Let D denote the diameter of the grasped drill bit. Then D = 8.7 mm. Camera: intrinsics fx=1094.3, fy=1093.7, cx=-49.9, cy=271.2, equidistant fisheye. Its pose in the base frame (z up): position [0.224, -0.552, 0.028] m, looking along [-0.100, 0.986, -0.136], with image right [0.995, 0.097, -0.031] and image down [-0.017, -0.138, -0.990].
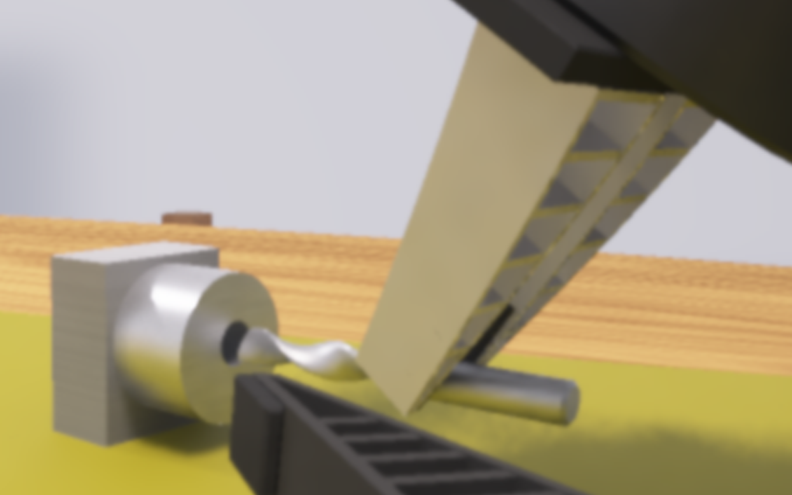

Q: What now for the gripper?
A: It's lined up and straight, so guide it straight in.
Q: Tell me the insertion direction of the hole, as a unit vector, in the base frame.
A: [-0.65, 0.76, 0.00]
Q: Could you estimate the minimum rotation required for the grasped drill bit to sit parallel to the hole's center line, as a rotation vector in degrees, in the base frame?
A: [0, 0, 0]
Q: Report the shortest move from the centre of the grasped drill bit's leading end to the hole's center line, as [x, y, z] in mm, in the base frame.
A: [-0.3, -0.2, -0.2]
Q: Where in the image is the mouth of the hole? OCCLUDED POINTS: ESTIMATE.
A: (236, 343)
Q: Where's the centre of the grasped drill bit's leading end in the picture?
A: (247, 344)
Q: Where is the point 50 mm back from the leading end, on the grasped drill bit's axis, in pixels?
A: (435, 379)
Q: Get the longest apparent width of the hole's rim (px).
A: 47 px
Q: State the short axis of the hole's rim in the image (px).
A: 29 px
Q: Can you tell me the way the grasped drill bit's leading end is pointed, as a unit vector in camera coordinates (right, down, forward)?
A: [-0.57, -0.09, 0.82]
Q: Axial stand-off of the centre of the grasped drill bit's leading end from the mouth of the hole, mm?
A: 3.0 mm
